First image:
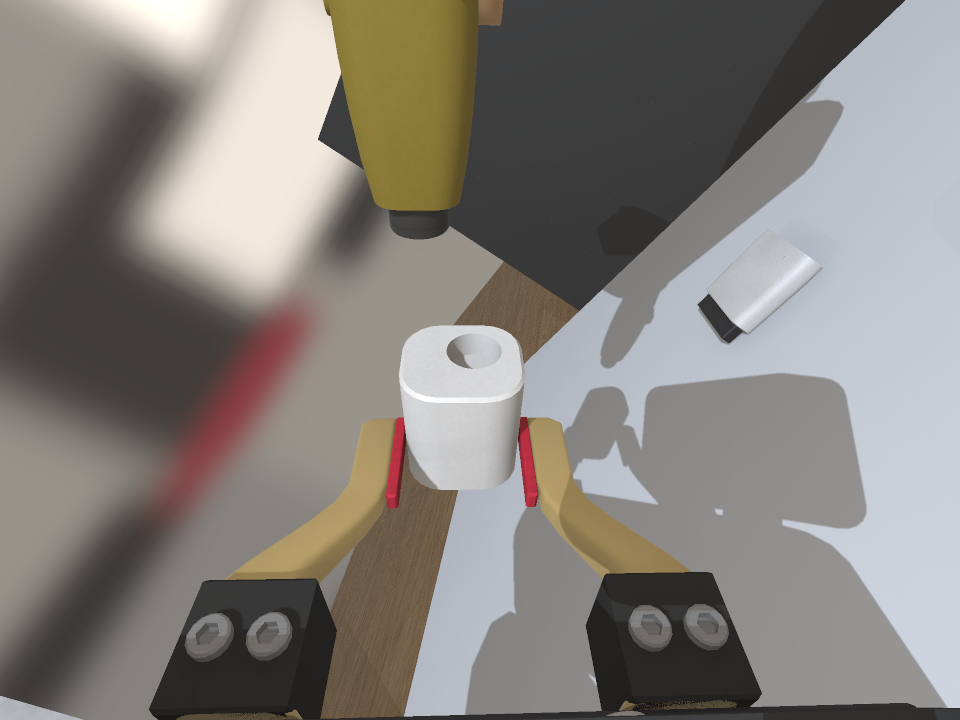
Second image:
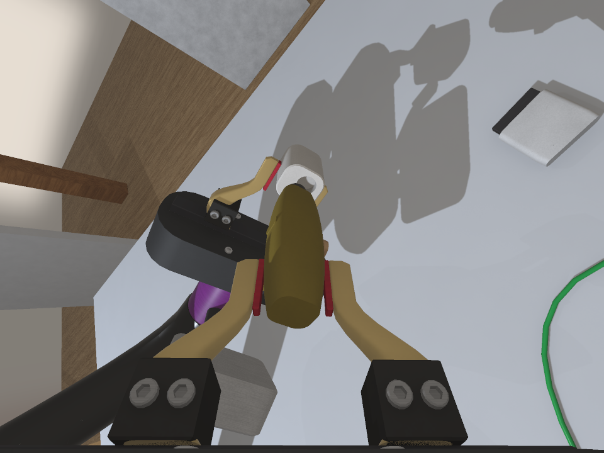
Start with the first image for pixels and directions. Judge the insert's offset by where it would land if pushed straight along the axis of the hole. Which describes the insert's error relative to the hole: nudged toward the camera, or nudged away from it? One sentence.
It's nudged away from the camera.

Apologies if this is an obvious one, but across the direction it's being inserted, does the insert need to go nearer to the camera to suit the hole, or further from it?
nearer

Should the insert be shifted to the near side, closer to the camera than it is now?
Yes

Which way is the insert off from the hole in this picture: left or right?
left

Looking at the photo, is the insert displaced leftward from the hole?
Yes

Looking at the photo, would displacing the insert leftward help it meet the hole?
No
